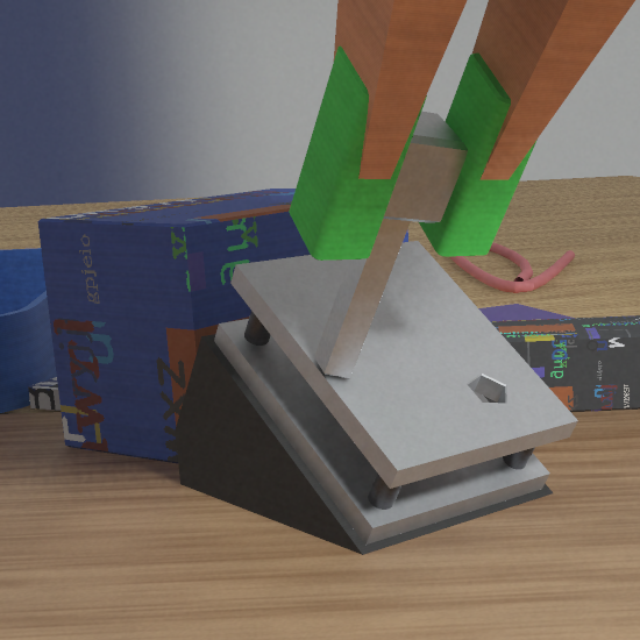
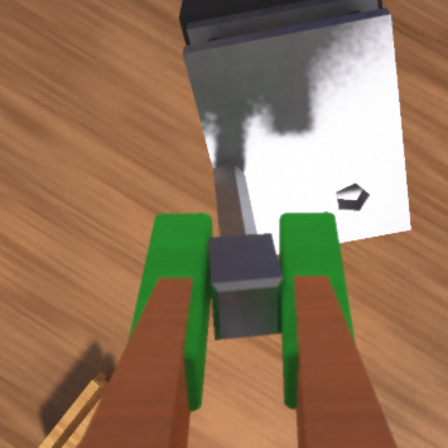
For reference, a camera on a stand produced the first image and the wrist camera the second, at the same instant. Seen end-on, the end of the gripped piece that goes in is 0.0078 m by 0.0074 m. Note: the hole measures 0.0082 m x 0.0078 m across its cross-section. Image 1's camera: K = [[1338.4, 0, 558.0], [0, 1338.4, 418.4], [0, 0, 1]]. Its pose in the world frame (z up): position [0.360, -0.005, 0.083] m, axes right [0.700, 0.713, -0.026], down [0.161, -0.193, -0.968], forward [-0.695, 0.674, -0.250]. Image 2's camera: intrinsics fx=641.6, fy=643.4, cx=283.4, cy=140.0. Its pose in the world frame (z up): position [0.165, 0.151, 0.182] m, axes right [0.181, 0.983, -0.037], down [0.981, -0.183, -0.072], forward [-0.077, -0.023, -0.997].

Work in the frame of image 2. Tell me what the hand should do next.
Swing the gripped piece's tail end 5° left and 5° farther from the camera, pivoting on its tip. Twist it 10° counterclockwise, as seen from its tail end. Shift the gripped piece 28.6 mm right and 11.8 mm farther from the camera. Then push it straight in.
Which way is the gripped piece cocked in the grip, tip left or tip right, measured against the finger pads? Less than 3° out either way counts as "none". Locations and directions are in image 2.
Left
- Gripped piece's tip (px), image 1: (334,366)
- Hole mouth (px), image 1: (488,389)
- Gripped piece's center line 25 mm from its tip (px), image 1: (378,251)
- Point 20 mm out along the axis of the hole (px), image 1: (525,310)
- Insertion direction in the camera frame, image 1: [-0.37, 0.71, 0.60]
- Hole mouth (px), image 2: (352,198)
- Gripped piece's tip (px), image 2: (228,176)
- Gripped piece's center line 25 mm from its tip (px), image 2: (236,232)
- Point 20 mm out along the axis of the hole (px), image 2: (367,250)
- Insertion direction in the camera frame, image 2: [-0.07, -0.49, 0.87]
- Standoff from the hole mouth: 0.6 mm
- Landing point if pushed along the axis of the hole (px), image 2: (228,174)
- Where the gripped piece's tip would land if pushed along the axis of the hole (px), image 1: (333,369)
